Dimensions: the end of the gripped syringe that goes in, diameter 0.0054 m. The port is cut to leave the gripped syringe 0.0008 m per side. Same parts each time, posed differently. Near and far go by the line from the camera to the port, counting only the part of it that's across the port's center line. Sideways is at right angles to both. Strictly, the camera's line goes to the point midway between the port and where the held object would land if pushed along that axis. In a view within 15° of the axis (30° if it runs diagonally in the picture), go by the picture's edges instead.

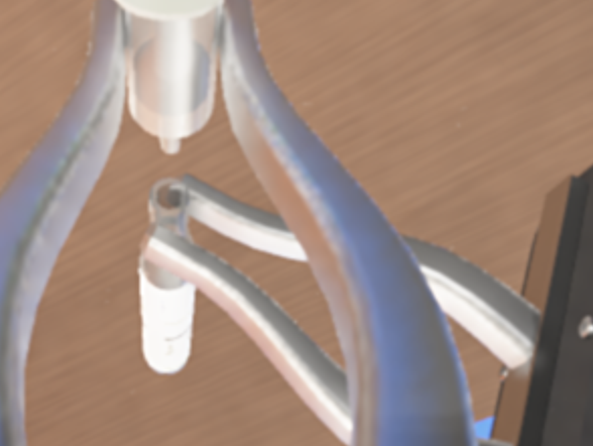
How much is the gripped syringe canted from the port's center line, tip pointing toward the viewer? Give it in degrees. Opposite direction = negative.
0

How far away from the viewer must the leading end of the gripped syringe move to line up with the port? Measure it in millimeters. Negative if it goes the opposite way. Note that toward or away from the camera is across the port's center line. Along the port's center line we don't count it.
0.0

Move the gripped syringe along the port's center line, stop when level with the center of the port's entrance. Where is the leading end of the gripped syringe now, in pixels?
(169, 196)

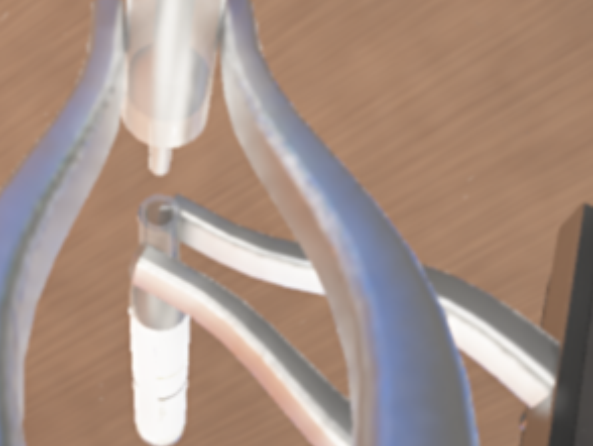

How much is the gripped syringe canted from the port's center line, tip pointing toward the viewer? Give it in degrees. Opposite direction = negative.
0

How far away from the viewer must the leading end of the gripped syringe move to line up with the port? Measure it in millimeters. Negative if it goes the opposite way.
0.2

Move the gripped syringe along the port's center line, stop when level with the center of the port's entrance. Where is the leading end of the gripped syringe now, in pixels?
(159, 213)

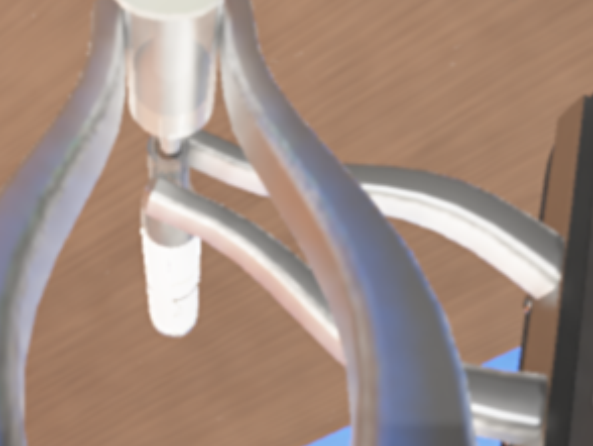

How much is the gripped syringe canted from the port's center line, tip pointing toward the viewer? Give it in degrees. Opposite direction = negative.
2

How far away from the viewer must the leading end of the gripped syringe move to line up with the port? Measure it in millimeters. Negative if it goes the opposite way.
3.2

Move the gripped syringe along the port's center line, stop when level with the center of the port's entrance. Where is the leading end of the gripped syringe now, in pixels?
(170, 159)

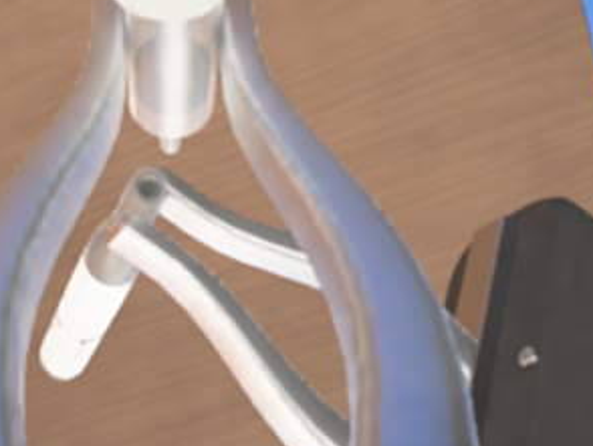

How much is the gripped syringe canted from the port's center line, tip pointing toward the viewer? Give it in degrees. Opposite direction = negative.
-8

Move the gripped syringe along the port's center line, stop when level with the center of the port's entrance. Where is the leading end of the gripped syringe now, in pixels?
(150, 185)
